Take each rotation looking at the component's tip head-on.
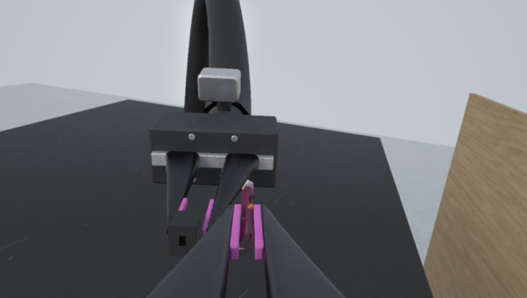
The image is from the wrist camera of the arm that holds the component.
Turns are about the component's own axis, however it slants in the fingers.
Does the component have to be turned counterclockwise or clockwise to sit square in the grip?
clockwise
